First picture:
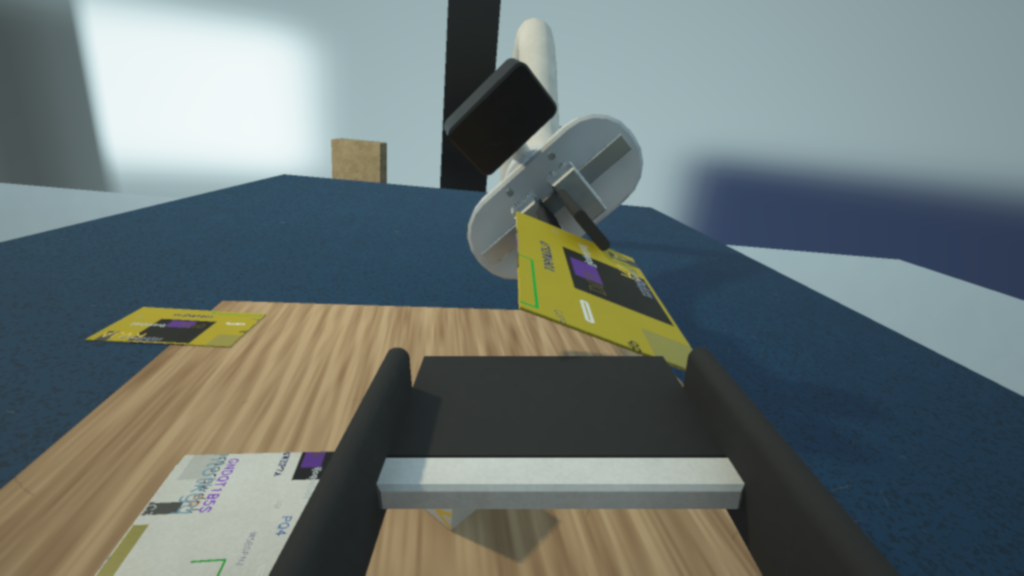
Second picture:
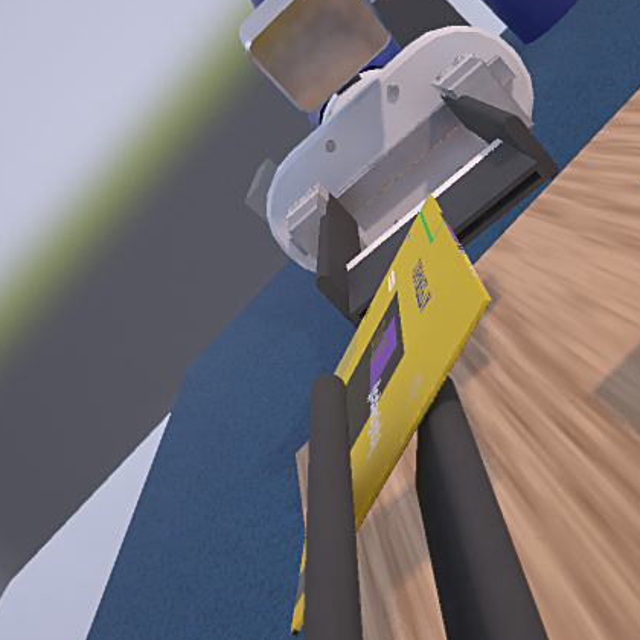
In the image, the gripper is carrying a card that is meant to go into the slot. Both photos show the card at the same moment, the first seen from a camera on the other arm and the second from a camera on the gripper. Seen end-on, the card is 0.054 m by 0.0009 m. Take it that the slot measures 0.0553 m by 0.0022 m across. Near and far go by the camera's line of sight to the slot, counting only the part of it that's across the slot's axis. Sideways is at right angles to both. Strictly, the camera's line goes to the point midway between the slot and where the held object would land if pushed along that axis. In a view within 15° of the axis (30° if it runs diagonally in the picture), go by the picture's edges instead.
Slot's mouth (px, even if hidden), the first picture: (543, 365)
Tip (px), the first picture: (618, 345)
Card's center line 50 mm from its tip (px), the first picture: (588, 268)
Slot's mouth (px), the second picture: (446, 248)
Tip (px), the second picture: (378, 292)
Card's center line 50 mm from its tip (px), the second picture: (380, 371)
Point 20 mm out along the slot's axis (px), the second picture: (460, 274)
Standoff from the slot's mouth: 0.40 cm
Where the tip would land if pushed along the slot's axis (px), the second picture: (377, 287)
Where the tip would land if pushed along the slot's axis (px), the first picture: (622, 352)
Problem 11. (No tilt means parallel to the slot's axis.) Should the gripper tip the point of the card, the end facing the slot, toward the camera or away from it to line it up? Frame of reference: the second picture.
Toward the camera
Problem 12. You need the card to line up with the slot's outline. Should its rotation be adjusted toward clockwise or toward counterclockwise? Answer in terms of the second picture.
It should be adjusted toward clockwise.
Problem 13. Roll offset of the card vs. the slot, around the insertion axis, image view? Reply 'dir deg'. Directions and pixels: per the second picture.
ccw 23
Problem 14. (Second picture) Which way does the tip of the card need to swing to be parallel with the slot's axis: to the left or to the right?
Left
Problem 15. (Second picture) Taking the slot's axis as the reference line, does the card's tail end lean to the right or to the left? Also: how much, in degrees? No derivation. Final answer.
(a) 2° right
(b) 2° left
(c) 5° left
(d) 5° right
b
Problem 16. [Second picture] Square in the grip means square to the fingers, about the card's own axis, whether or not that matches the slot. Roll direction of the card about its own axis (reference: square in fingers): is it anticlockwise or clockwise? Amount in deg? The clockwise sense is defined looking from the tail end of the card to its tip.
Clockwise, 26°
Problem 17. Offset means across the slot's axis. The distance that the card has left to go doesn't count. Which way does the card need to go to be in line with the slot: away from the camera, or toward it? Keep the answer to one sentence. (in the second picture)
It needs to go toward the camera.
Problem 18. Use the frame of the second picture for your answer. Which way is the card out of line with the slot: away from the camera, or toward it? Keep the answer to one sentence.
It is out of line away from the camera.
